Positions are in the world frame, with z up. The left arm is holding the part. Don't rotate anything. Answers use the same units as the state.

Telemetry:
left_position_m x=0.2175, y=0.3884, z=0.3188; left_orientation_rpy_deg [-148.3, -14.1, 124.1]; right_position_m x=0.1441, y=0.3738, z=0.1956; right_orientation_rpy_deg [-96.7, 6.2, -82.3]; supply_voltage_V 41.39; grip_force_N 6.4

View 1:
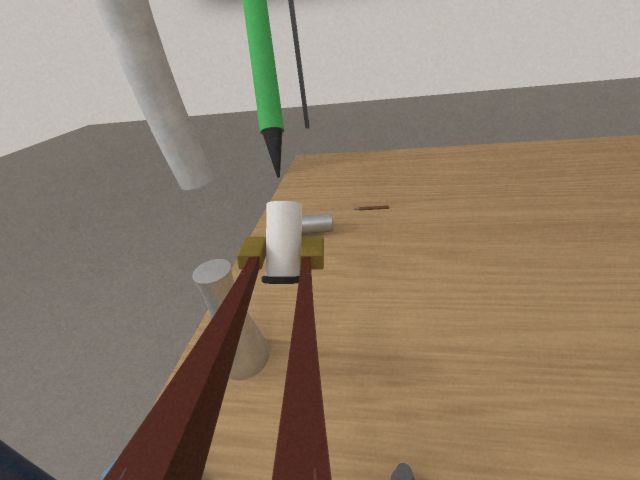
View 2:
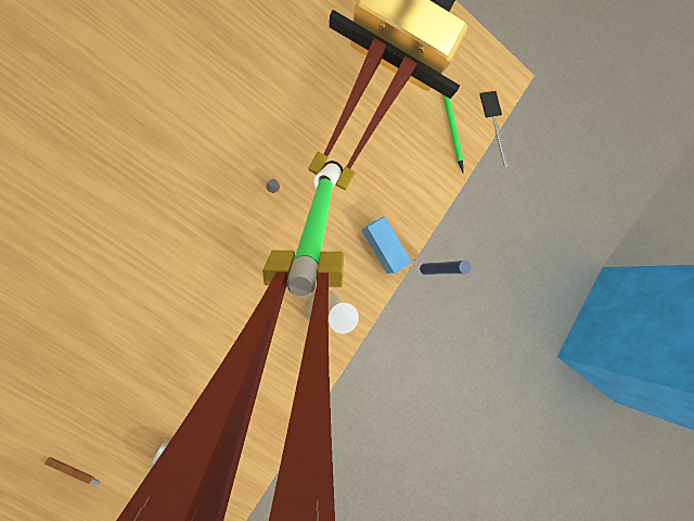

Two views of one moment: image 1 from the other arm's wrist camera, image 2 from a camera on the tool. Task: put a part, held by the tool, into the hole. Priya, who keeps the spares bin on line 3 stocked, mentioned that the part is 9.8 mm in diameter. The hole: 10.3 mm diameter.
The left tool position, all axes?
x=0.2175, y=0.3884, z=0.3188
